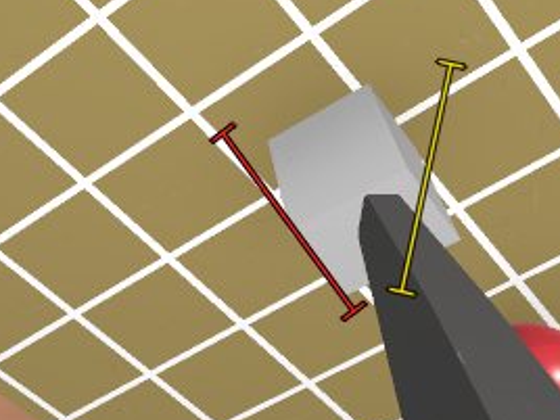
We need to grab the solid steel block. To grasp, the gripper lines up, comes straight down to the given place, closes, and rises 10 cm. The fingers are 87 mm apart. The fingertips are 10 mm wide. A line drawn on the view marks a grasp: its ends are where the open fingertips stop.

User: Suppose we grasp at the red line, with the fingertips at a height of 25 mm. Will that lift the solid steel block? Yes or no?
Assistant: Yes
